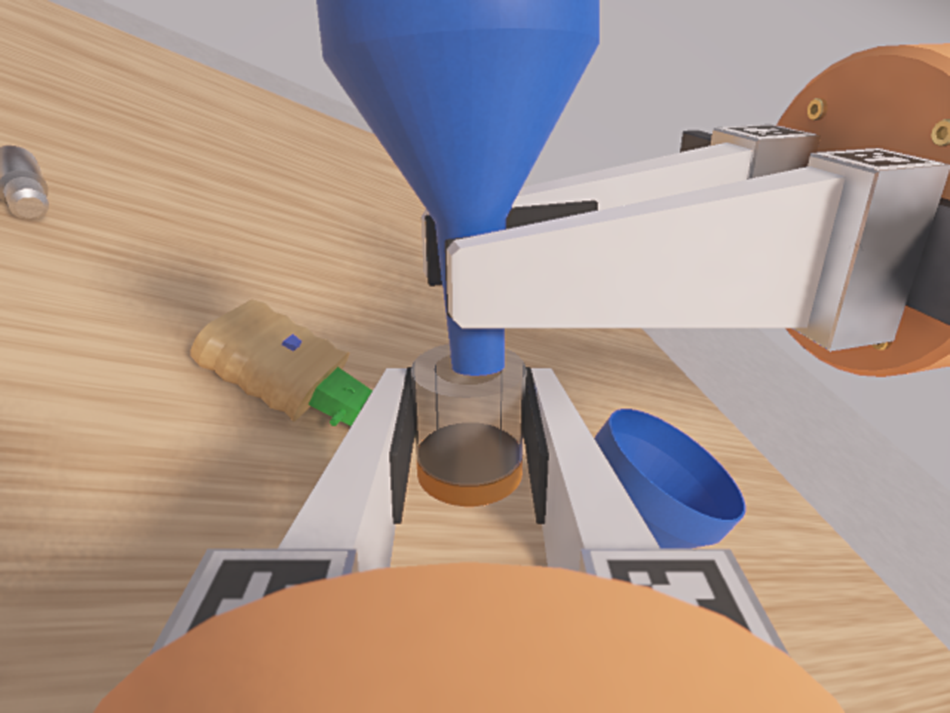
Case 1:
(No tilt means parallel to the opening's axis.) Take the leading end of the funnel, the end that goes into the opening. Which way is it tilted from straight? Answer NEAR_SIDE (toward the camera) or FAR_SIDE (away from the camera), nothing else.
NEAR_SIDE

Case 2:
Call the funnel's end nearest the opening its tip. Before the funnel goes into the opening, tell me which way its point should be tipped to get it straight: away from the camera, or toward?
Away

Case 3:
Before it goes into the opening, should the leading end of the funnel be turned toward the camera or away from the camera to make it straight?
away

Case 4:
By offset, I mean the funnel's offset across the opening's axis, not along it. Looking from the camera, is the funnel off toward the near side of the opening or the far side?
Near side

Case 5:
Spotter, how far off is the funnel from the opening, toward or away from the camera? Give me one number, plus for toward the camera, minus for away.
+5 mm

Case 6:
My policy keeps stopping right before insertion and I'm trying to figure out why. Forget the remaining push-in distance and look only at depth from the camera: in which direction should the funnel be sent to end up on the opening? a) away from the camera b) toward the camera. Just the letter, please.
a

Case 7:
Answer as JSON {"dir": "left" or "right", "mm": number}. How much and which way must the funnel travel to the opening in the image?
{"dir": "left", "mm": 2}

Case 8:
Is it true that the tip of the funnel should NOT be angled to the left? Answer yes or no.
no
